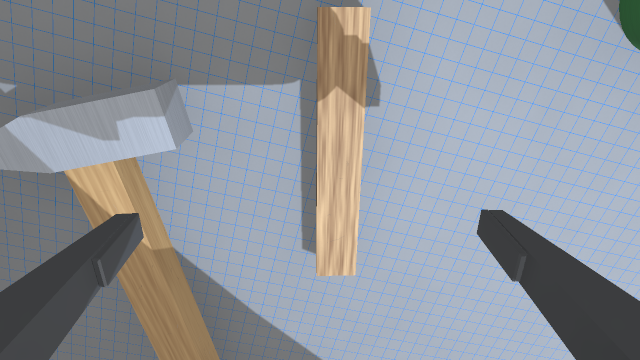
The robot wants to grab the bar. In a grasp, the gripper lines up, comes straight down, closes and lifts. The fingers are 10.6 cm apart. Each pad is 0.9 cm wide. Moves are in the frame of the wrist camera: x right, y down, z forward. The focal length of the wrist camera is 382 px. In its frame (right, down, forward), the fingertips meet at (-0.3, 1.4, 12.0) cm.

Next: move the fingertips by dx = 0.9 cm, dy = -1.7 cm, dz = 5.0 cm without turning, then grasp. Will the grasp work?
No

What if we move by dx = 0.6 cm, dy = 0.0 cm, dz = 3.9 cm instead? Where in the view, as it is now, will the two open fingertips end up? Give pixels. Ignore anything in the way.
(199, 213) and (453, 211)

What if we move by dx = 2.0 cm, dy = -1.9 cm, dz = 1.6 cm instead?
(219, 166) and (515, 164)

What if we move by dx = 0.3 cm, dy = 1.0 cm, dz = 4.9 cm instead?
(199, 235) and (439, 232)

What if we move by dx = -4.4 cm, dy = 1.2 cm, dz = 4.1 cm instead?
(83, 242) and (335, 239)

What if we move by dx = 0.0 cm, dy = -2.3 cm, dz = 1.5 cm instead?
(161, 155) and (461, 153)
